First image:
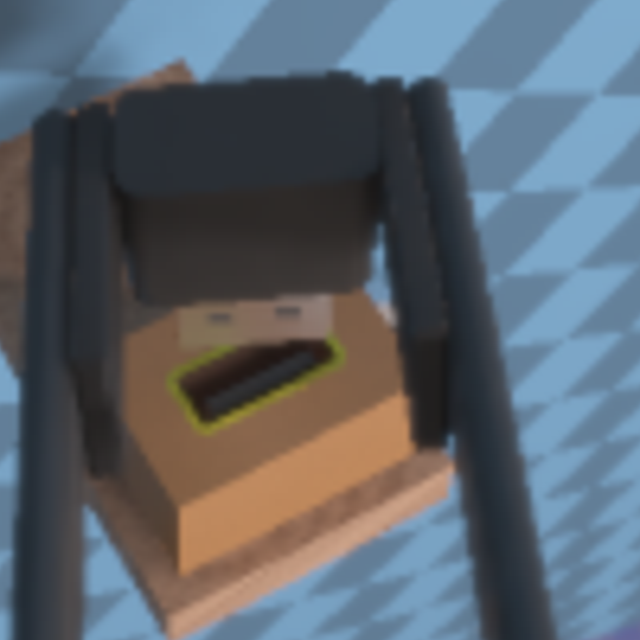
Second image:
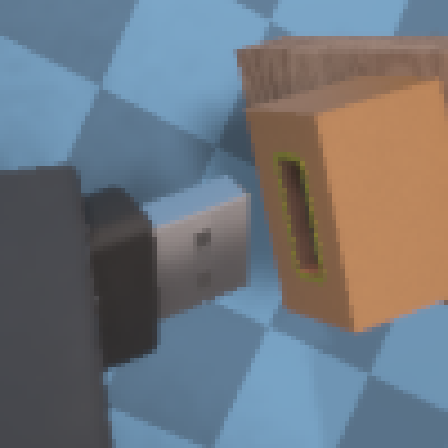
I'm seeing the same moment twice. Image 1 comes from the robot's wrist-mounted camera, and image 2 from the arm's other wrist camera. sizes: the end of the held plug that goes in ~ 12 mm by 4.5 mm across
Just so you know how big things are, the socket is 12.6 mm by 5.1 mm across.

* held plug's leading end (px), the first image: [253, 318]
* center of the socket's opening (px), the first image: [256, 368]
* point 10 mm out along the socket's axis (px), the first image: [258, 313]
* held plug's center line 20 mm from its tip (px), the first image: [248, 203]
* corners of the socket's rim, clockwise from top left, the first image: [173, 378], [307, 310], [339, 358], [203, 428]
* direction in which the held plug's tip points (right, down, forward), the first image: [0.09, 0.57, 0.81]
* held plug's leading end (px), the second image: [239, 230]
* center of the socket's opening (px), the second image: [299, 217]
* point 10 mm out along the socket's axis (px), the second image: [216, 244]
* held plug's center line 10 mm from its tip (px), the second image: [156, 262]
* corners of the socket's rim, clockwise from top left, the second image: [276, 158], [300, 161], [321, 277], [298, 271]
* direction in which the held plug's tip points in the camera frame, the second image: [0.92, -0.29, 0.26]
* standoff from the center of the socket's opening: 6.6 mm
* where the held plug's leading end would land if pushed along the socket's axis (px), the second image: [293, 213]
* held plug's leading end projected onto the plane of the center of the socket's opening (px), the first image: [251, 354]
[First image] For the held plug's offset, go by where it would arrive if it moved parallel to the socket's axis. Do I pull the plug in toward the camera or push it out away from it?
Pull it in toward the camera, 1.3 mm.
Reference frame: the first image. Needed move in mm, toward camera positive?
1.3 mm
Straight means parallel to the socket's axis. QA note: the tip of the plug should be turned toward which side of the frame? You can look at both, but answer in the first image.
Left
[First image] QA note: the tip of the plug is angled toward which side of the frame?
Right
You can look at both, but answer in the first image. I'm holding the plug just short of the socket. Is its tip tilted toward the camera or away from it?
Away from the camera.
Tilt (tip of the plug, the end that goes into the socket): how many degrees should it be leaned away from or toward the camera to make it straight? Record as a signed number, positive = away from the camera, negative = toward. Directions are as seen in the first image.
-2.8°
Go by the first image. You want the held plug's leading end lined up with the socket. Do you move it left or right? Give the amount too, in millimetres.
0.4 mm right
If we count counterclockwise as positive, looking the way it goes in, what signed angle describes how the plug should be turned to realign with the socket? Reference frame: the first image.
25.6°
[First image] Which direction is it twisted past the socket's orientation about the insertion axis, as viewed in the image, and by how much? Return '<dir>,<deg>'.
clockwise,25.6
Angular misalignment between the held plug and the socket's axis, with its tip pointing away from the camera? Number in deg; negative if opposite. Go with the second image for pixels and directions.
0.8
